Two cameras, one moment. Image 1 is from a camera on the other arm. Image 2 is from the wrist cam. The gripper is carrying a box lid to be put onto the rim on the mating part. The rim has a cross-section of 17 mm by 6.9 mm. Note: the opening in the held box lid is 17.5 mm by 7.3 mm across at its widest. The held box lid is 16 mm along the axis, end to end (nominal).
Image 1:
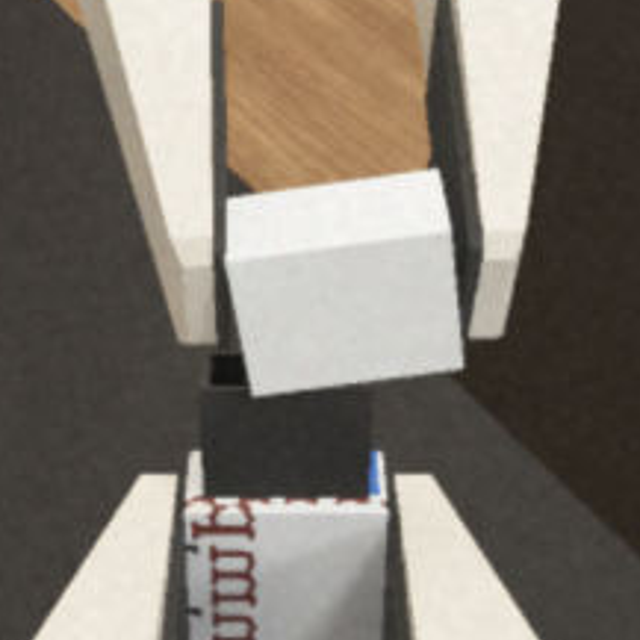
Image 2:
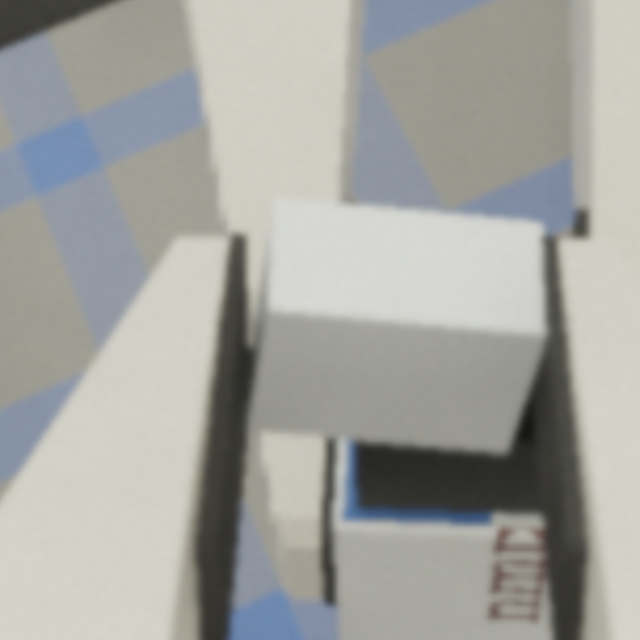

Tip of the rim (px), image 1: (286, 369)
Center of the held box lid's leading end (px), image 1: (354, 351)
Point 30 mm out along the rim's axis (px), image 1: (286, 85)
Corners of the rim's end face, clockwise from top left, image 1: (201, 351), (370, 351), (373, 389), (198, 389)
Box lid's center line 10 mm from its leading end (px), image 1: (342, 269)
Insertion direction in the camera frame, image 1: [0.00, 0.85, 0.53]
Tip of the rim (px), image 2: (462, 402)
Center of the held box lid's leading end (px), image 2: (377, 388)
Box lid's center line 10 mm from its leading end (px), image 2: (396, 315)
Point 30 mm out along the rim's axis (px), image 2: (472, 202)
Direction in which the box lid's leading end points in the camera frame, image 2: [-0.15, 0.67, 0.73]
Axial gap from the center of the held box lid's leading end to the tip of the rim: 2.1 mm
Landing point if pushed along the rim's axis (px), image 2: (377, 400)
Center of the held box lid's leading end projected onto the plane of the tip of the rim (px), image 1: (353, 369)
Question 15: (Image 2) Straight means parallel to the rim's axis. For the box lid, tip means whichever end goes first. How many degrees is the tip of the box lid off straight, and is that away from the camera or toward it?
7°, toward the camera
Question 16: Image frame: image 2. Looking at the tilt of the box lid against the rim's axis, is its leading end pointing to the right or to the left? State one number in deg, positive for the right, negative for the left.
-8
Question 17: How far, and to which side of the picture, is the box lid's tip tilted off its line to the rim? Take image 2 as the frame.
8° to the left
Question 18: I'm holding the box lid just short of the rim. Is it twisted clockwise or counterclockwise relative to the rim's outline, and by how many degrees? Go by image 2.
Counterclockwise, 2 degrees.
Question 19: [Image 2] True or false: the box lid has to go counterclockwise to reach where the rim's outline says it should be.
False.
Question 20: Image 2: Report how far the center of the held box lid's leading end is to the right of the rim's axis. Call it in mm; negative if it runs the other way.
-6.7
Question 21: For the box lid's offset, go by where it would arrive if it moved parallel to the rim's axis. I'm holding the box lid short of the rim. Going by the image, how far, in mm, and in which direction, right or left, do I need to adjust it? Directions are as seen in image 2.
6.7 mm, right
